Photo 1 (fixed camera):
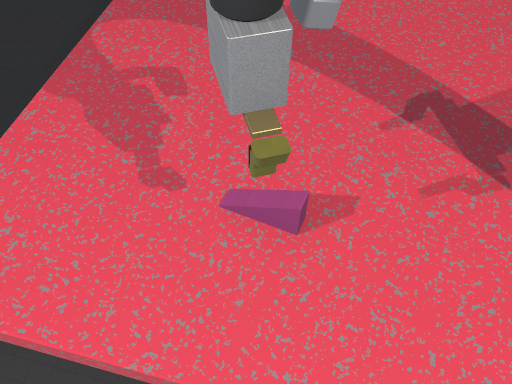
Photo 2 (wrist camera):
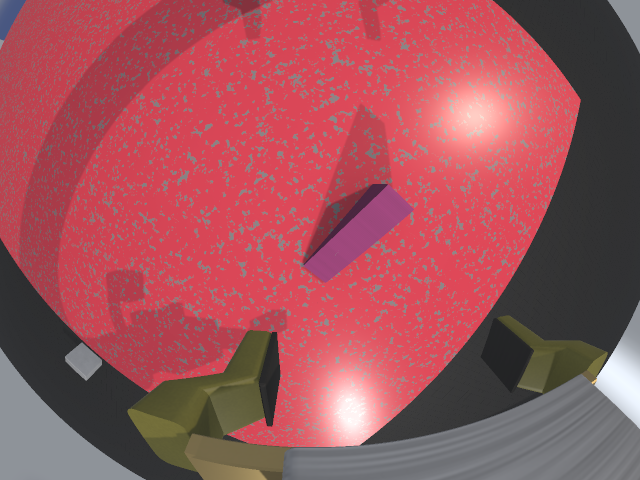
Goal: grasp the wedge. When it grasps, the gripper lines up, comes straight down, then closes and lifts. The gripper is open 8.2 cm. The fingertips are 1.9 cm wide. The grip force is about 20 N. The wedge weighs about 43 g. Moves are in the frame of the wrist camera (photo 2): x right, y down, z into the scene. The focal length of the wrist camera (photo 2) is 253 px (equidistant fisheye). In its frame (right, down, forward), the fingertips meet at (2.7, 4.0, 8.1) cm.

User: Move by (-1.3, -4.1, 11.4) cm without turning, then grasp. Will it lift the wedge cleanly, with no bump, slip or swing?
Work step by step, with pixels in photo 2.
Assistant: Open fingertips: (285, 238) and (389, 239)
Their height above the table: 0.7 cm
Way in: clear.
The fingers overlap it by 2.6 cm from their tips.
Width at the pads: 4.5 cm
Once gripped, the pads press on it head-on.
Weight: about 43 g
Center of mass: (362, 225), 1.3 cm horizontally from the middle of where it's gripped
The pads can hold that.
Answer: Yes

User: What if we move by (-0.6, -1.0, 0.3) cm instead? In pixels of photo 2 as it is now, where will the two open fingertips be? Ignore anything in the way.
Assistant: (262, 325) and (474, 316)

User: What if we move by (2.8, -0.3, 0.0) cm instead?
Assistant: (361, 347) and (531, 322)
